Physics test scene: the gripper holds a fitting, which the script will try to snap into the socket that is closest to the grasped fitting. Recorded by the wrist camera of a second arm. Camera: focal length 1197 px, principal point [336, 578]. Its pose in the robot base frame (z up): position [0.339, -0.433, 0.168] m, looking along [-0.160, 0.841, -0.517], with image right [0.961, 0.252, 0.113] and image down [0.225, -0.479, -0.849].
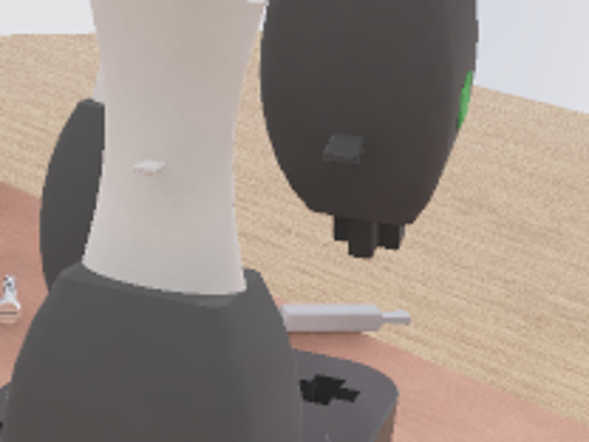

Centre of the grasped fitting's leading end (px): [368, 239]
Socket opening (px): [321, 389]
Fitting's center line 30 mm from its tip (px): [370, 52]
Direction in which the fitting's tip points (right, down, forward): [0.01, 0.63, 0.78]
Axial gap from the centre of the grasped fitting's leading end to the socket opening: 25 mm
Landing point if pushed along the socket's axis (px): [350, 387]

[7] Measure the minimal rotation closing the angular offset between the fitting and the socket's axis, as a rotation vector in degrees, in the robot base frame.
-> [-21, 2, 0]

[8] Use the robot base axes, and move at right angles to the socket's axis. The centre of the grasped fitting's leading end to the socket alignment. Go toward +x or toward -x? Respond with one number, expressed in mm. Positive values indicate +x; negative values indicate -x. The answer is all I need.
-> -4

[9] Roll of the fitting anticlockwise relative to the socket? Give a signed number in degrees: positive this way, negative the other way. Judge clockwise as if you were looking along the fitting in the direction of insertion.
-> 0

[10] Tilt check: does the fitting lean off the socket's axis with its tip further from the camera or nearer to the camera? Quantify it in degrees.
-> Further, 20 deg

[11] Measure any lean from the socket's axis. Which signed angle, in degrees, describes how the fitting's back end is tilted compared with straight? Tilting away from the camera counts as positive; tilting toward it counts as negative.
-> -20°

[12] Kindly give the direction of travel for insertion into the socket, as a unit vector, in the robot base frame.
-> [0.00, 0.00, -1.00]

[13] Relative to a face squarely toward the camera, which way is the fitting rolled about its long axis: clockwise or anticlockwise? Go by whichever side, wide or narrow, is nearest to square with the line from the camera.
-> Clockwise

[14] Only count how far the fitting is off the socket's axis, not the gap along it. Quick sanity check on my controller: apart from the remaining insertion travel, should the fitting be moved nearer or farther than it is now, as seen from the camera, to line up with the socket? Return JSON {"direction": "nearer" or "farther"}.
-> {"direction": "nearer"}

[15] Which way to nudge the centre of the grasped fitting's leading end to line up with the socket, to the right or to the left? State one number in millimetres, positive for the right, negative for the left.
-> -5

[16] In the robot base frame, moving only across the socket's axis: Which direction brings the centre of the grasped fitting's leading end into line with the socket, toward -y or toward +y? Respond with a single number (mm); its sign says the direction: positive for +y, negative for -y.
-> -3

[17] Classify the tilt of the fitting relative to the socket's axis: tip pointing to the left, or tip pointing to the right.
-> Right

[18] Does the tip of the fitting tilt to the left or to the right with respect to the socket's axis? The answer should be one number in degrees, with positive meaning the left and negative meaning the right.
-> -6
